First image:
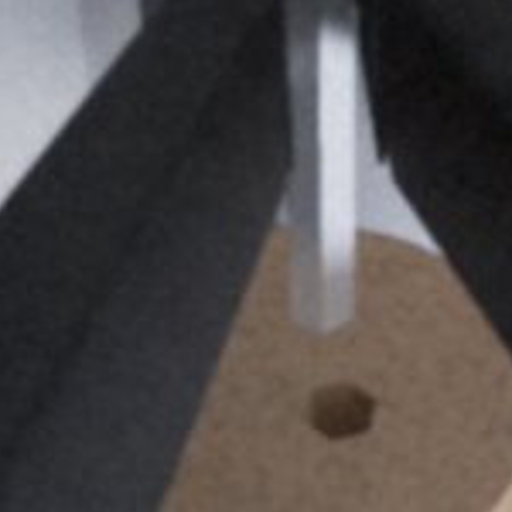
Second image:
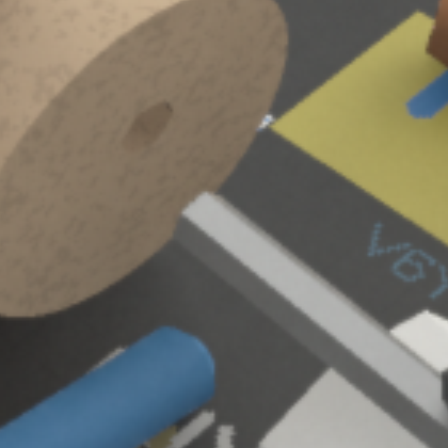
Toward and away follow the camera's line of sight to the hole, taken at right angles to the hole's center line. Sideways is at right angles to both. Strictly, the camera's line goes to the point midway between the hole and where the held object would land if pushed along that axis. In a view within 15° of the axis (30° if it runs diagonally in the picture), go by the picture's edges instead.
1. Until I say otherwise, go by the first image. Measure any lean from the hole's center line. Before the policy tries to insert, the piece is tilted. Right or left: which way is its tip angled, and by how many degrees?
Left, 2 degrees
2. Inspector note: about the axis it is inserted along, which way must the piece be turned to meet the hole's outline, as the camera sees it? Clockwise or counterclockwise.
clockwise
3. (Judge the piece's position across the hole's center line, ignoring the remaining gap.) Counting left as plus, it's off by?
1.4 mm
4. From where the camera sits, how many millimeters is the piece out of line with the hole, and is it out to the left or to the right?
1.4 mm, to the left
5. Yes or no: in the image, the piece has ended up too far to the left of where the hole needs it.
Yes
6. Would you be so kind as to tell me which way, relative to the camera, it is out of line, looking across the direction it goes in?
Away from the camera
